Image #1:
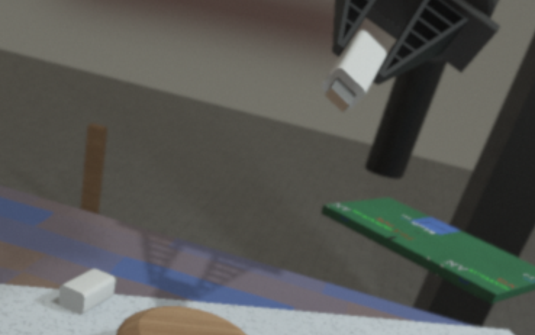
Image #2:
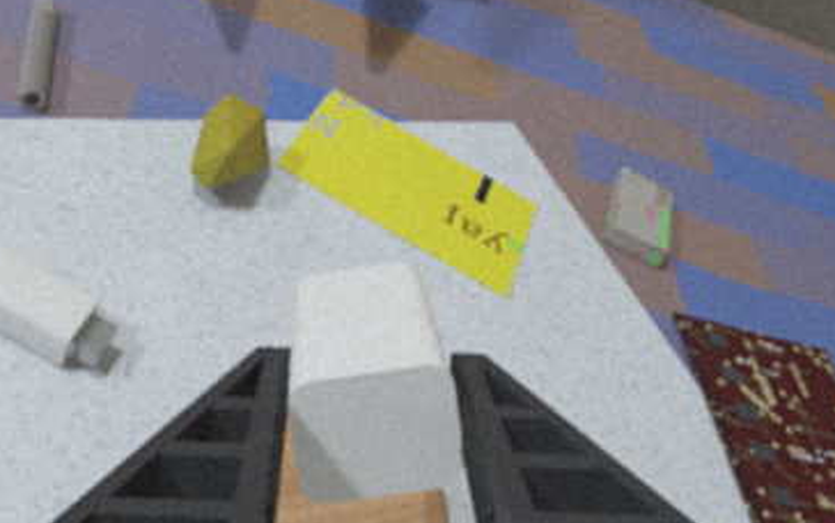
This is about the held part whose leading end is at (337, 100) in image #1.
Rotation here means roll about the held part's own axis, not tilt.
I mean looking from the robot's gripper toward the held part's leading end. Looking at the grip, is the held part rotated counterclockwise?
yes

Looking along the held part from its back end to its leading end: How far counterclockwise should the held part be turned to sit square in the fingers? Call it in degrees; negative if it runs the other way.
-10
